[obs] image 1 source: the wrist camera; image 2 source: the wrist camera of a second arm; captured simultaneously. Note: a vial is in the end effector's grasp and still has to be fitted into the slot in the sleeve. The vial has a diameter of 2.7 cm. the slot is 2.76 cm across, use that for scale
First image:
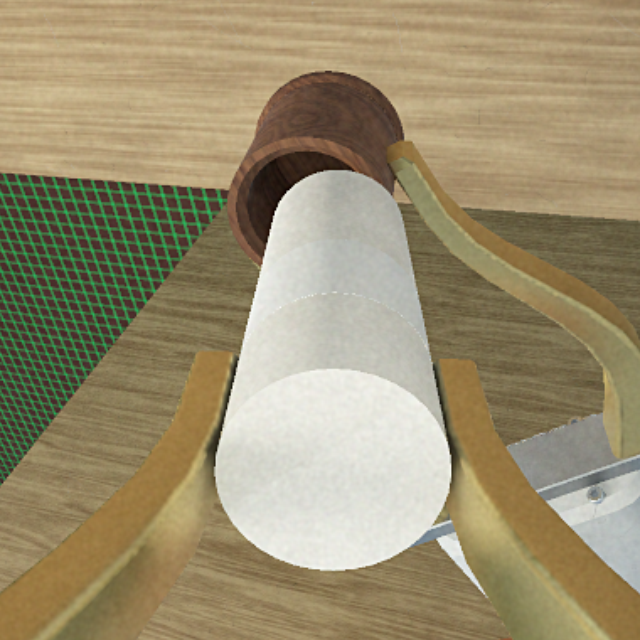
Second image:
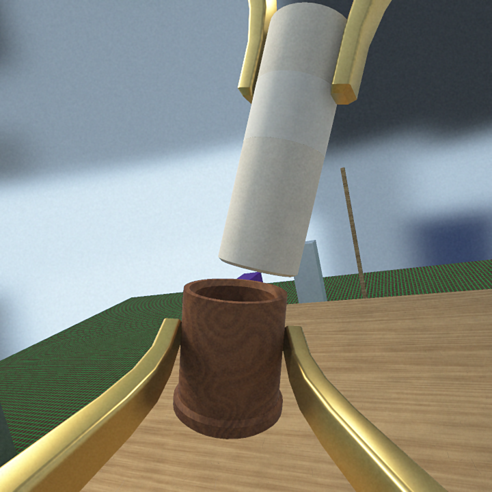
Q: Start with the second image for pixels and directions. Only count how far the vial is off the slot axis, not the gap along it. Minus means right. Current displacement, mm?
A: -7 mm
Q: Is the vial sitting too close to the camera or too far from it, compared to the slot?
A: Too close
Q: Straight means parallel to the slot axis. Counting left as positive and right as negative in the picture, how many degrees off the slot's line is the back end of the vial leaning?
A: -9°
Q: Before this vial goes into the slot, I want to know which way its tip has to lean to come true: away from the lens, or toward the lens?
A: Away from the lens
